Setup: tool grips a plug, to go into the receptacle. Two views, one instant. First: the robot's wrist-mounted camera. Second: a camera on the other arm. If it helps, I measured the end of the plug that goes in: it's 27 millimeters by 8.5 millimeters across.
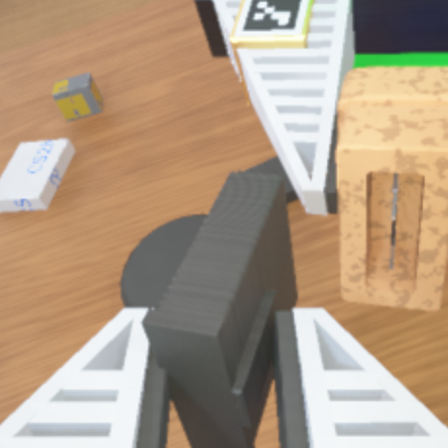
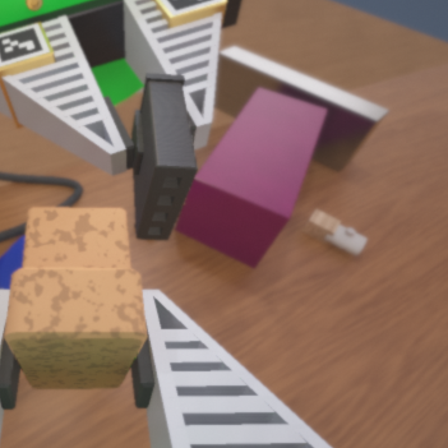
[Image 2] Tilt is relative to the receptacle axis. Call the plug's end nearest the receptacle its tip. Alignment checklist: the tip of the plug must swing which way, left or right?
right
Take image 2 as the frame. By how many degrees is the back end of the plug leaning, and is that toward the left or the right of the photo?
3°, toward the right.
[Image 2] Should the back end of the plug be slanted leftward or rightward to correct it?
It should be slanted leftward.
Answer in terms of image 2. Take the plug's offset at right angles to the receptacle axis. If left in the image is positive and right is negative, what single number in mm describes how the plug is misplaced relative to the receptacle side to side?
-19.8 mm
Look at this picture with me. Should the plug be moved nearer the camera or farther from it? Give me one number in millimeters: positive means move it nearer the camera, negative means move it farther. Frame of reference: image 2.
-3.0 mm
